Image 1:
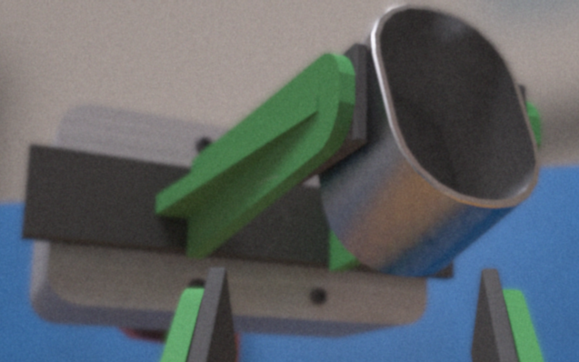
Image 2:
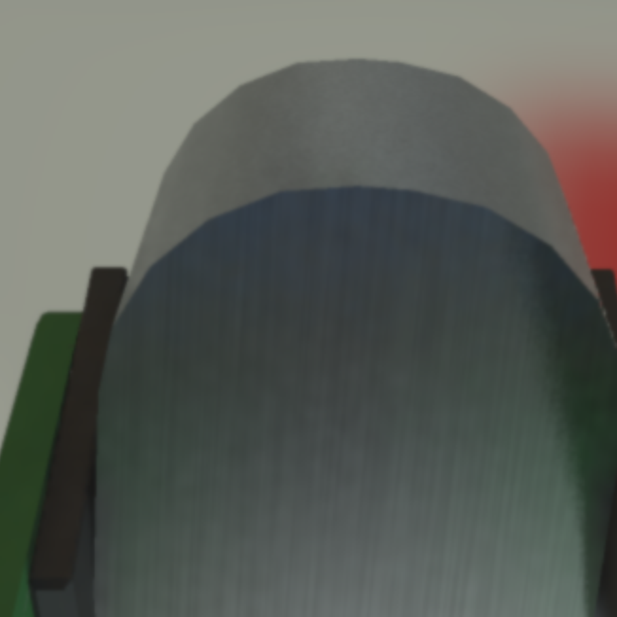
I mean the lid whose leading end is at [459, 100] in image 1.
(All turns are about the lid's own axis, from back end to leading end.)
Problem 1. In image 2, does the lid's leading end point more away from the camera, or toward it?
away
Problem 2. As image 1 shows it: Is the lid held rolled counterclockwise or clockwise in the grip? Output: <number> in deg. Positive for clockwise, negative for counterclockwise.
-4
